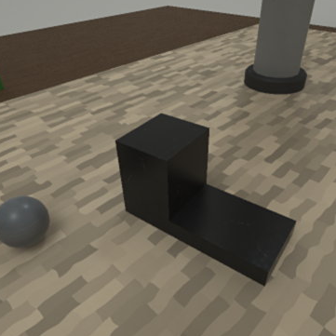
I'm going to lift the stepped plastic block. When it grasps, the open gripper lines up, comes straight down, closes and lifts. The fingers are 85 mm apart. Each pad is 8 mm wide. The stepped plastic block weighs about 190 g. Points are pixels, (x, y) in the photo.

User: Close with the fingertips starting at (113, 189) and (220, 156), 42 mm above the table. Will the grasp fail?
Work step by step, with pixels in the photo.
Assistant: Way in: clear.
The fingers overlap it by 24 mm from their tips.
Width at the pads: 58 mm
Once gripped, the pads press on it about 30° from head-on.
Weight: about 190 g
Center of mass: (182, 186), 2 mm horizontally from the middle of where it's gripped
The pads can hold that.
Answer: No.
